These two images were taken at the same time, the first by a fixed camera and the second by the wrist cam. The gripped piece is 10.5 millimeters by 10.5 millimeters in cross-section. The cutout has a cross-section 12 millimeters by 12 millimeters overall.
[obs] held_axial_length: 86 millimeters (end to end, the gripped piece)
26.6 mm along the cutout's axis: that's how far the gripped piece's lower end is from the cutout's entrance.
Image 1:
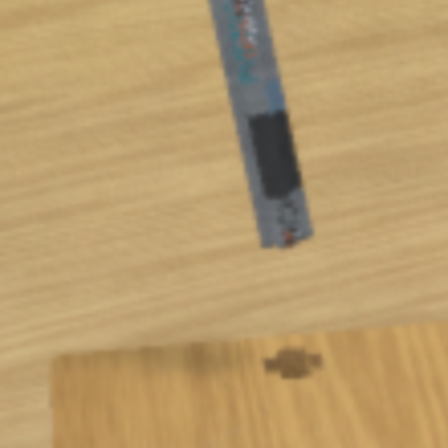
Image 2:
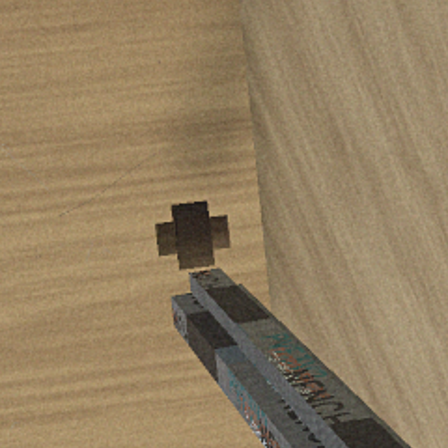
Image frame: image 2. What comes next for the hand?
Tilt the gripped piece's back end 12° to the left and 10° away from the viewer, pivoting on its leading end. Shift the gripped piece 1.1 mm to the left and 0.8 mm away from the viewer. Then guide it straight in.
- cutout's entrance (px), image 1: (293, 363)
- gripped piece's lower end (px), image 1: (287, 241)
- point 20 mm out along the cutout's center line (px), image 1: (292, 273)
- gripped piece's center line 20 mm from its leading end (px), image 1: (267, 145)
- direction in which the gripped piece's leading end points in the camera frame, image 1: [0.19, 0.97, 0.15]
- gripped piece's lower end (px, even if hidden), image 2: (206, 303)
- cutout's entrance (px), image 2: (193, 235)
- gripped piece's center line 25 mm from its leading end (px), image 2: (252, 354)
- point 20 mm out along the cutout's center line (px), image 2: (198, 289)
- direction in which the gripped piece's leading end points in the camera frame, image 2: [-0.38, -0.18, 0.91]
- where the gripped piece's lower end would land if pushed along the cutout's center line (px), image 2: (199, 230)
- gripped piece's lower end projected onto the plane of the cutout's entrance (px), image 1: (289, 360)
